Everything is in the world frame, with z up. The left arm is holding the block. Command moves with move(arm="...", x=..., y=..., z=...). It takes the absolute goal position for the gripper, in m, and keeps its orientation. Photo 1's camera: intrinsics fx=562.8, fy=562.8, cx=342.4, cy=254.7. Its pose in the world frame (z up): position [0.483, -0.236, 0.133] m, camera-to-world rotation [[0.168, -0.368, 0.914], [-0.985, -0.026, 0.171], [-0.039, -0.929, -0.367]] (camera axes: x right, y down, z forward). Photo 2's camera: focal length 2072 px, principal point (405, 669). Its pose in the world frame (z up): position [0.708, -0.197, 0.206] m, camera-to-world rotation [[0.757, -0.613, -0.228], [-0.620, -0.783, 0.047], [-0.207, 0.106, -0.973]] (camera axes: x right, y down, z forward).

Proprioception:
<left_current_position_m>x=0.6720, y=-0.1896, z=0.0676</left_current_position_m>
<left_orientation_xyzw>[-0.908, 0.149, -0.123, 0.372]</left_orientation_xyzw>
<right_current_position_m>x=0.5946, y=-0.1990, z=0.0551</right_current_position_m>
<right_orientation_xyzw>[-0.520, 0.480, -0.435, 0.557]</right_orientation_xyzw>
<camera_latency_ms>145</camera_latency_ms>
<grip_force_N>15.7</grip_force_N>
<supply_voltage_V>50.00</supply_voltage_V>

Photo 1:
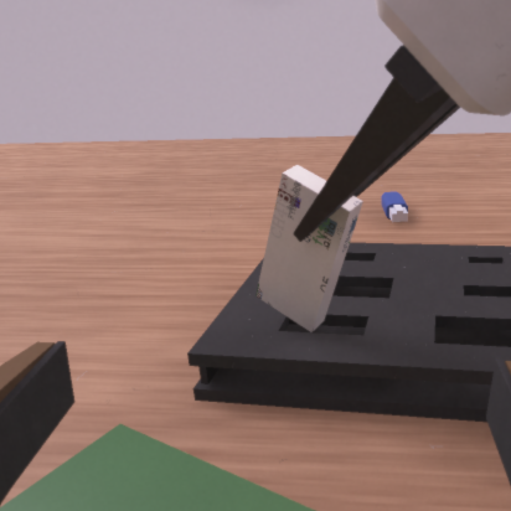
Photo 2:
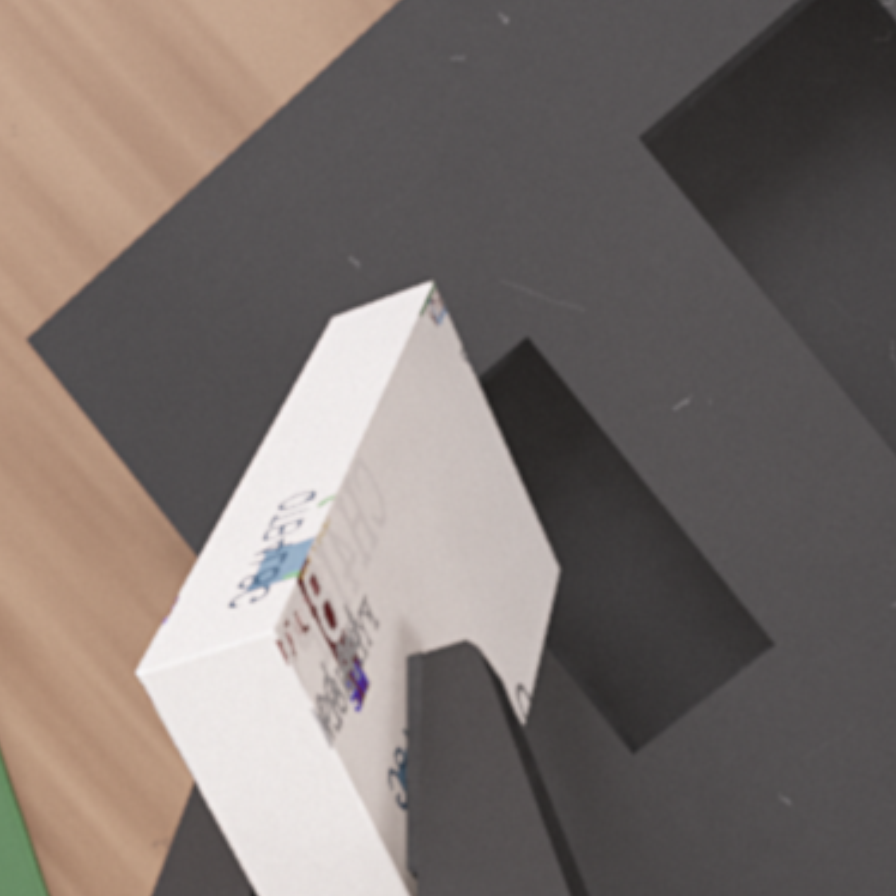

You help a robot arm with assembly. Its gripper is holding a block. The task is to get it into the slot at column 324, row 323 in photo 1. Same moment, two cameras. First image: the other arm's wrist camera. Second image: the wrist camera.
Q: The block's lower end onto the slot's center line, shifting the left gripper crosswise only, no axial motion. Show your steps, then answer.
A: Now at x=0.6720, y=-0.1896, z=0.0676
Move by x=0.0025, y=-0.0136, z=0.0000
x: 0.6720 + 0.0025 = 0.6745
y: -0.1896 - 0.0136 = -0.2032
z: 0.0676 + 0.0000 = 0.0676
Final answer: move(arm="left", x=0.6745, y=-0.2032, z=0.0676)
